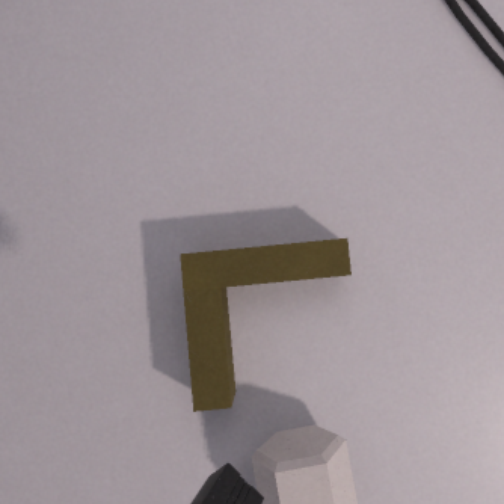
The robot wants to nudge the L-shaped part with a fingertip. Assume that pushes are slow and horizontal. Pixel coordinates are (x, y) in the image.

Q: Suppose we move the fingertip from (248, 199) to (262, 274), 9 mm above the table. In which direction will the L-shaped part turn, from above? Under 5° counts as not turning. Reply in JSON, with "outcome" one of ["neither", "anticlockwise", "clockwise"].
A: {"outcome": "clockwise"}
